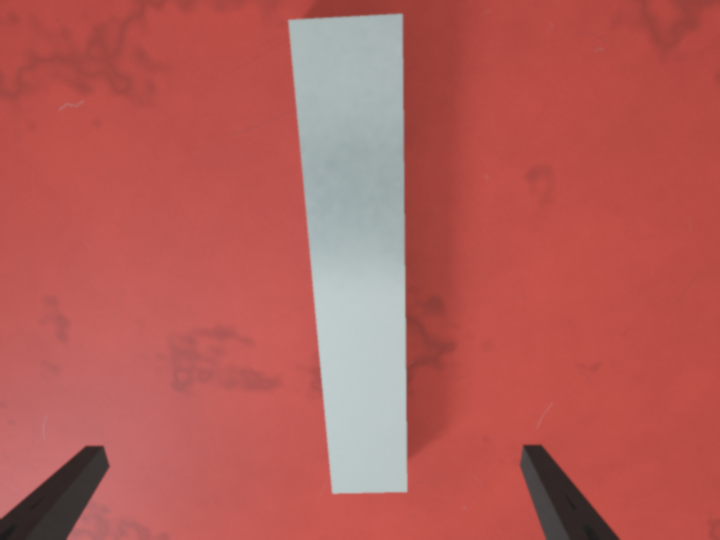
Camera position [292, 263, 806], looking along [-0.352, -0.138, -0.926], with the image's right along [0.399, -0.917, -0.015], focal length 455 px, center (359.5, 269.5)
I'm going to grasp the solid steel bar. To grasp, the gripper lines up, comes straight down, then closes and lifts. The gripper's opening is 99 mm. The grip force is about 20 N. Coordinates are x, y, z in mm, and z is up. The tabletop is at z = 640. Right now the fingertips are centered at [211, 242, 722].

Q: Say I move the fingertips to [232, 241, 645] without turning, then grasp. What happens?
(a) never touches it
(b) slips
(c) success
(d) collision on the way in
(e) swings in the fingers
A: c

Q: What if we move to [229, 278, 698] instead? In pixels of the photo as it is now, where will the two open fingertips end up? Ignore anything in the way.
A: [33, 297] and [406, 294]

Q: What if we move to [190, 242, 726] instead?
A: [82, 525] and [480, 526]

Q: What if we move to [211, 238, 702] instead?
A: [159, 408] and [512, 406]
